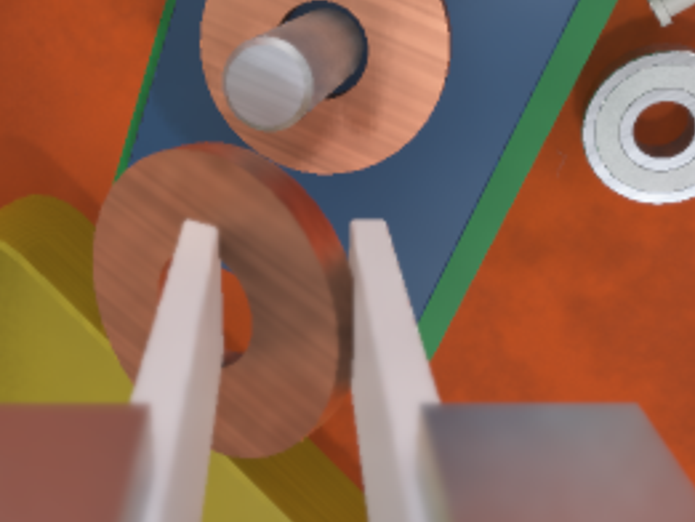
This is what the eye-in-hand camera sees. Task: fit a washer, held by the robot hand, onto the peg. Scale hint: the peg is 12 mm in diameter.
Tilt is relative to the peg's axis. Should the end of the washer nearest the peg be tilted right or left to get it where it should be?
left
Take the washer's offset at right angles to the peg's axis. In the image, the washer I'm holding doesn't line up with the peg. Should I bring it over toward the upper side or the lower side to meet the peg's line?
upper
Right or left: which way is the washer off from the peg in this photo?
It's off to the left.
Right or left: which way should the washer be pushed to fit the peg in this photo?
It should be pushed to the right.
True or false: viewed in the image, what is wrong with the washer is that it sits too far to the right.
False
